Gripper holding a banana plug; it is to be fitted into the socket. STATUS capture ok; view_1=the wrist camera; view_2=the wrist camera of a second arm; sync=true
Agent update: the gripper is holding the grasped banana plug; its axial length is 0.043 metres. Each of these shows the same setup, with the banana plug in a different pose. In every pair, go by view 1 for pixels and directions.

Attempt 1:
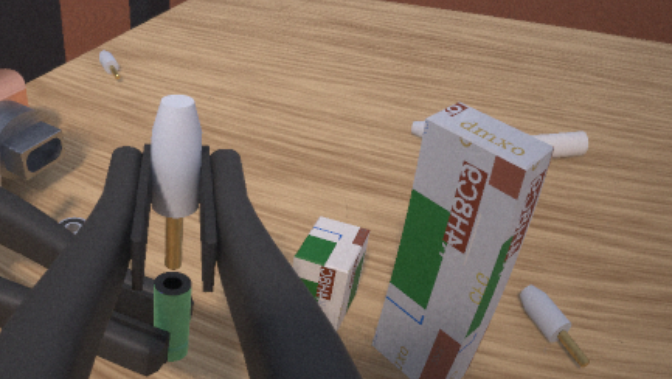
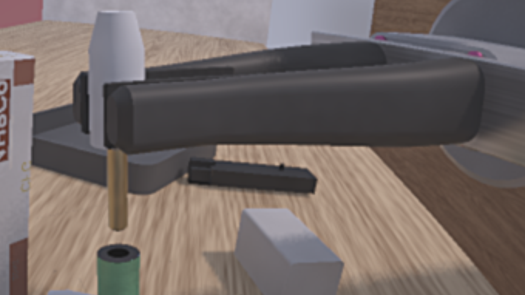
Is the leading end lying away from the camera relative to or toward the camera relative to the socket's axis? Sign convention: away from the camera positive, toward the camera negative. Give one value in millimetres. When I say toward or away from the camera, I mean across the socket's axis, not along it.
0
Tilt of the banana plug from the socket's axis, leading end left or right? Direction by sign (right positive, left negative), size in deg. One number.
0
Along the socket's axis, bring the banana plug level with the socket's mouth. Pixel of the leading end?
(172, 283)
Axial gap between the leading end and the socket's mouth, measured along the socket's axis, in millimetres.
6 mm

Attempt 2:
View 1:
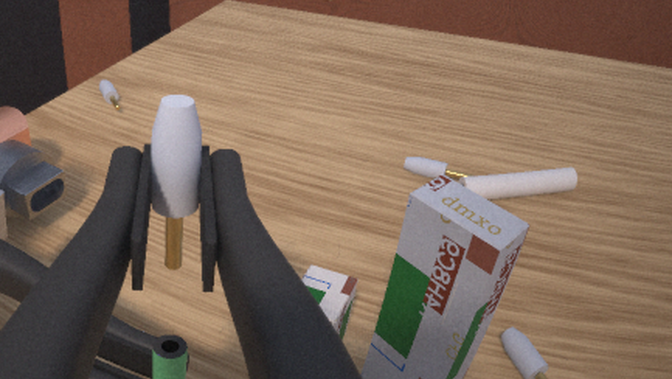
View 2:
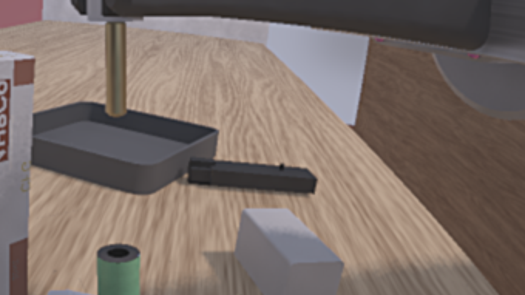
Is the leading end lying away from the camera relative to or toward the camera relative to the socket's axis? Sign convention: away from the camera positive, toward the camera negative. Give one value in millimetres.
0
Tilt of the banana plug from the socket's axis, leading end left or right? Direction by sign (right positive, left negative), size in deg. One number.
0
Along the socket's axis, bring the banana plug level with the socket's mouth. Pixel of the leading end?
(170, 346)
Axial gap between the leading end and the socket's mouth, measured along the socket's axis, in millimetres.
29 mm

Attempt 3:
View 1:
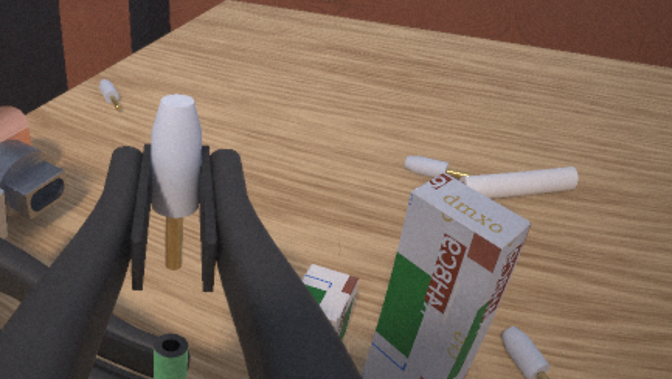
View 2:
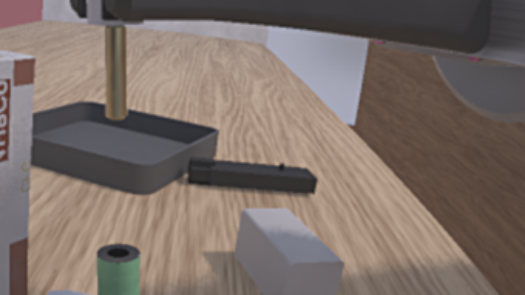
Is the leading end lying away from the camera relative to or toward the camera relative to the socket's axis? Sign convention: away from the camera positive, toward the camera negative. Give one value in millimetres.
0
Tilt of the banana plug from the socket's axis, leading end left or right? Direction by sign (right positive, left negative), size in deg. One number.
0
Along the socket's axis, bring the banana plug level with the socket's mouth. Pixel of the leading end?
(171, 345)
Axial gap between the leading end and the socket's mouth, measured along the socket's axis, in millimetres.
28 mm

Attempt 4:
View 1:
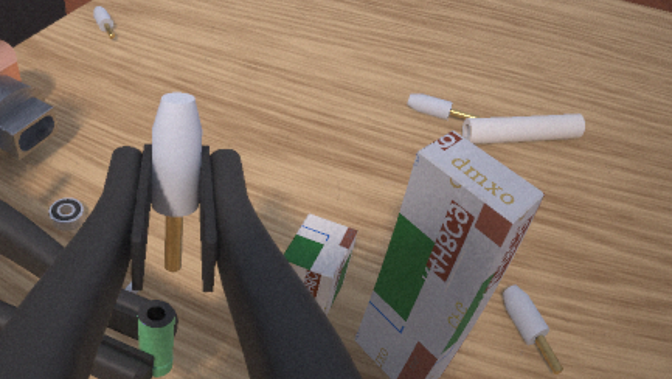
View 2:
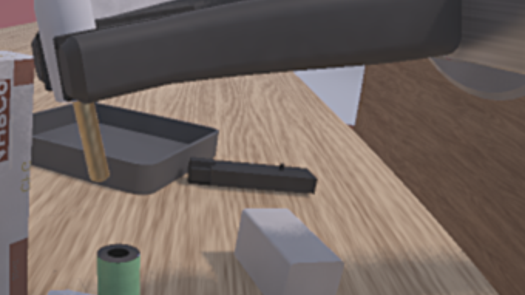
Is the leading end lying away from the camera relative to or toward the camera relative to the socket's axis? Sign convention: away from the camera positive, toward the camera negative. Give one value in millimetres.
2
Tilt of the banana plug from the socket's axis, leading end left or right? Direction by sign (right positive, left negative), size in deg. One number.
-1
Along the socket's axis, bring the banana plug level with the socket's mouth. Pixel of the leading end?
(171, 307)
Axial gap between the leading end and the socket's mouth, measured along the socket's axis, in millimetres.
15 mm

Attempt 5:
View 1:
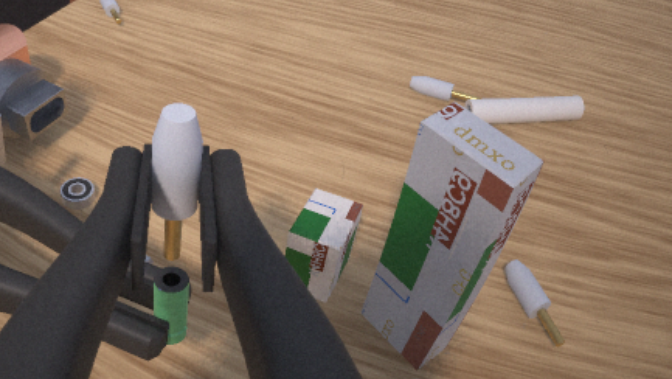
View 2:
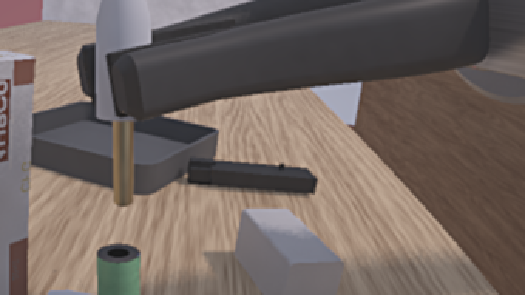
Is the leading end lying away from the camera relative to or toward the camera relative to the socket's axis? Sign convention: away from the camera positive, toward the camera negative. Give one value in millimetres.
-1
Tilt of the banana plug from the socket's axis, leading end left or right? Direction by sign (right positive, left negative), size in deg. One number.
-1
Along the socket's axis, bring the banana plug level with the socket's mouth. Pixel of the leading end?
(171, 283)
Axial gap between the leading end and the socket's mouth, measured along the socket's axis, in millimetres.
11 mm

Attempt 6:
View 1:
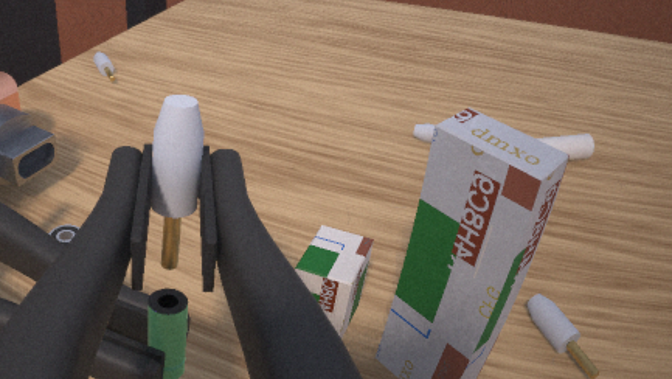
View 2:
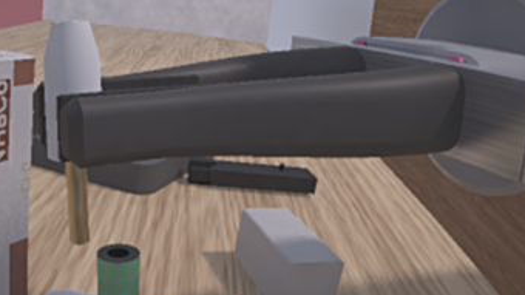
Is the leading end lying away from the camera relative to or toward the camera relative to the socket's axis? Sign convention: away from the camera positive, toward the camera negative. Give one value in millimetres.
8
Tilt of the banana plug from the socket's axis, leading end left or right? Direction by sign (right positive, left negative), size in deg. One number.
-2
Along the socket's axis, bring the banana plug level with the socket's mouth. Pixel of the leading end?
(168, 278)
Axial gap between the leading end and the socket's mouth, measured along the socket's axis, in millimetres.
4 mm
